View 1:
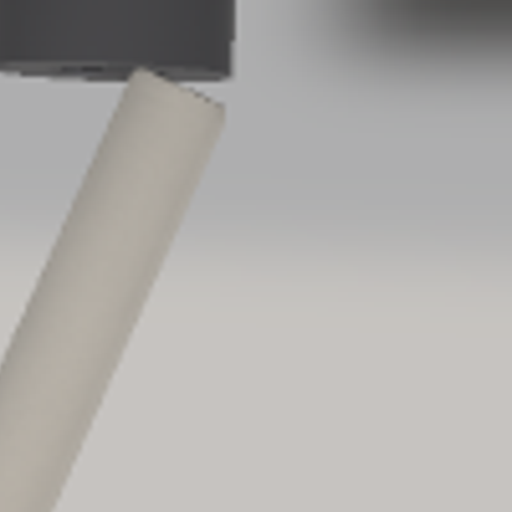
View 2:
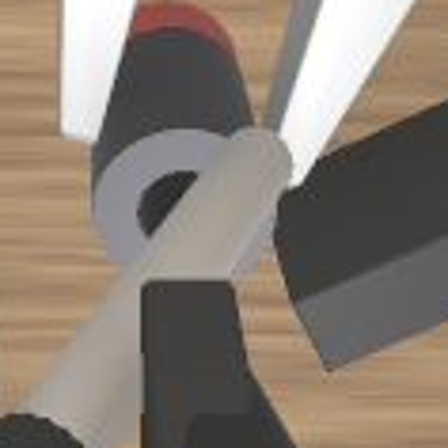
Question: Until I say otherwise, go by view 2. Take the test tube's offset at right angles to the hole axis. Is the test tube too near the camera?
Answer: Yes
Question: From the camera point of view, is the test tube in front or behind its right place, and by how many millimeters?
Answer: In front, 6 mm
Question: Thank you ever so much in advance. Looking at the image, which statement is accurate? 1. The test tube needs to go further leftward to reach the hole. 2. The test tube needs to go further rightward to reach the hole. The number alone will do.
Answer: 1
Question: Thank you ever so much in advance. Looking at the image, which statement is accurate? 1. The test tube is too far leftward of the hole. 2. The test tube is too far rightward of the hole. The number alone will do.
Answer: 2
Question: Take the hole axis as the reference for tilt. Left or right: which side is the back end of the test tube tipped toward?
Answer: Left
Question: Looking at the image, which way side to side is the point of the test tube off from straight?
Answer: Right
